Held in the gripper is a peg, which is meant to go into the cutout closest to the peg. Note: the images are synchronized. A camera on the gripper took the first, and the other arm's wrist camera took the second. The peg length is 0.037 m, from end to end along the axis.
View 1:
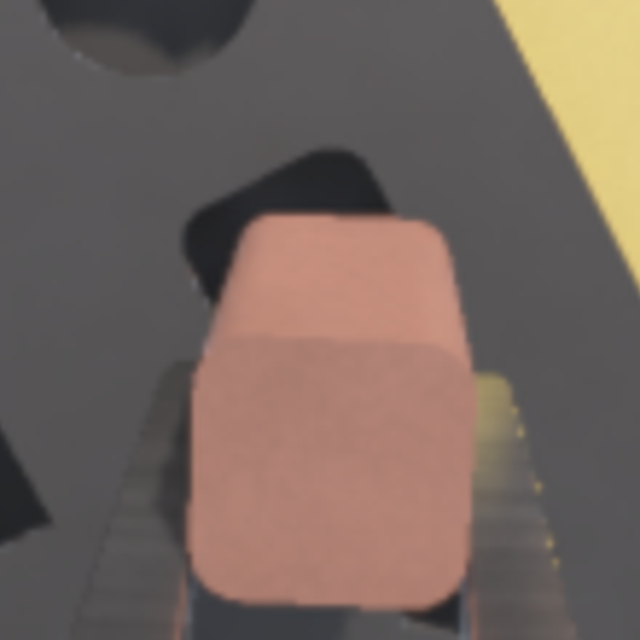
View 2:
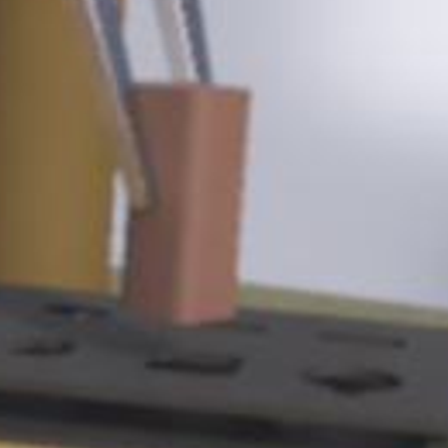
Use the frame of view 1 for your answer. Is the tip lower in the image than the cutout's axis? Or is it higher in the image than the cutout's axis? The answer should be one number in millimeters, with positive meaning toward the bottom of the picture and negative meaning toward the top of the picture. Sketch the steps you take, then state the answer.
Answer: Tip at (340, 320), cutout at (306, 272)
Gap along the axis ≈ 8.4 mm
Pushed straight in, it lands at (341, 297)
Its miss has a component of 25.2 px toward the bottom of the picture
Scale that way ≈ 13.0 px/mm
Offset = 25.2 / 13.0 = 1.9 mm
Final answer: 1.9

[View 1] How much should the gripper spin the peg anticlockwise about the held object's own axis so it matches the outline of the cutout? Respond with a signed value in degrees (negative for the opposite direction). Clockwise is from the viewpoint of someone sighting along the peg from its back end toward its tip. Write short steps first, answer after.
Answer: Across its tip, its midline runs from (235, 315) to (446, 325)
Matched to the cutout, that would run from (247, 367) to (434, 273)
So it's rolled about 30° clockwise
Final answer: 30
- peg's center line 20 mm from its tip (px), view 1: (336, 393)
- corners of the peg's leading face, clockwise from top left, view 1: (238, 212), (451, 221), (441, 426), (231, 417)
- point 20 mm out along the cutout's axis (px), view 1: (298, 329)
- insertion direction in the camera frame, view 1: [-0.03, -0.06, 1.00]
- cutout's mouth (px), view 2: (192, 362)
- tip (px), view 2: (177, 311)
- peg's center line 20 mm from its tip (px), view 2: (185, 189)
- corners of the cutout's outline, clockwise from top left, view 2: (153, 346), (246, 356), (234, 378), (136, 368)
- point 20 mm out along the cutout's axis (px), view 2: (201, 242)
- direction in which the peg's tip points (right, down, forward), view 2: [-0.09, 0.97, 0.22]
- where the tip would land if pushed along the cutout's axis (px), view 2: (173, 362)
